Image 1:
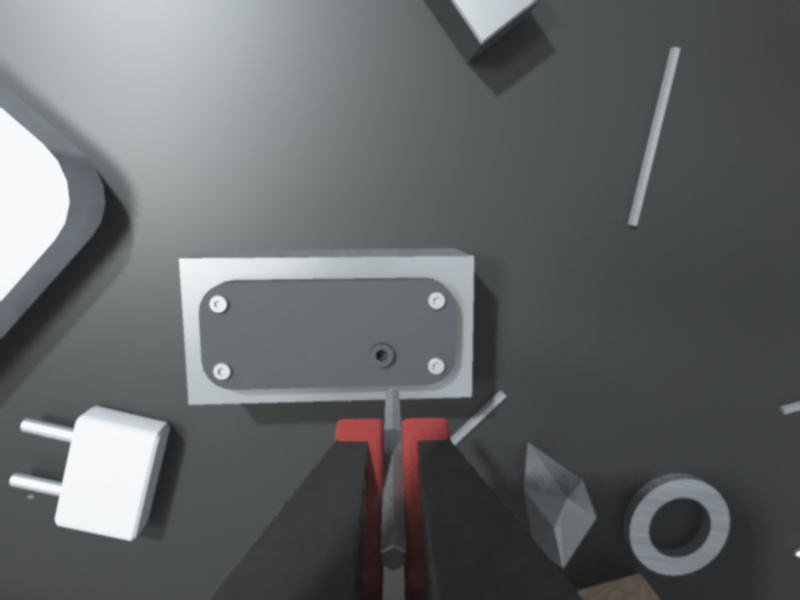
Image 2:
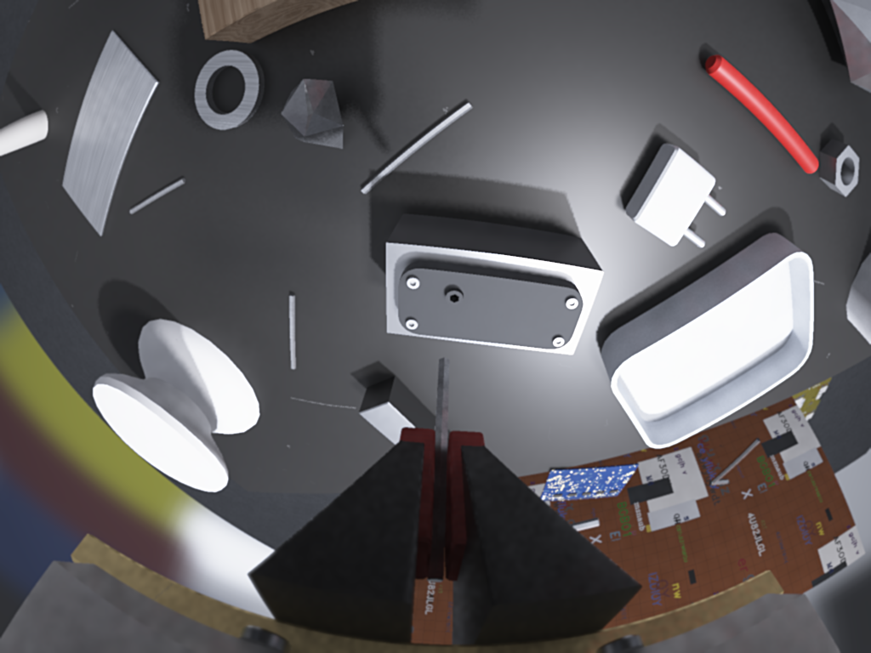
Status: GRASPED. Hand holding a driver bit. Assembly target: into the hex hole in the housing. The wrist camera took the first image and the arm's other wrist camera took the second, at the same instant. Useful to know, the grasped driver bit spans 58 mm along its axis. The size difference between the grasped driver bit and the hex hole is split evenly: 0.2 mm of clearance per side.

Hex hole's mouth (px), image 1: [381, 355]
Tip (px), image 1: [392, 394]
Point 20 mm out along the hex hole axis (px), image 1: [385, 377]
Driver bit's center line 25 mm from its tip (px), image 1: [392, 442]
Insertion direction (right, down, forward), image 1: [-0.07, -0.15, 0.99]
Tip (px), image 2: [444, 361]
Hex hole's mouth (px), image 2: [454, 298]
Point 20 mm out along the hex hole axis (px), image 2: [450, 333]
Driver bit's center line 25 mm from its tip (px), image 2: [441, 436]
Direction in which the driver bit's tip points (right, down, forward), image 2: [0.03, -0.63, 0.78]
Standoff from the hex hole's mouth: 32.6 mm
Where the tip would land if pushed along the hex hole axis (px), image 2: [451, 297]
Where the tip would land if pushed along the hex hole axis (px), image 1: [385, 356]
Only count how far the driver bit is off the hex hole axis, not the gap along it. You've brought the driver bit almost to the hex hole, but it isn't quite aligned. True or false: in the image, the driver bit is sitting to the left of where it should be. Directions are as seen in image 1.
False
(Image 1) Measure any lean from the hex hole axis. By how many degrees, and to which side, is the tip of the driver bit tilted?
3° to the right
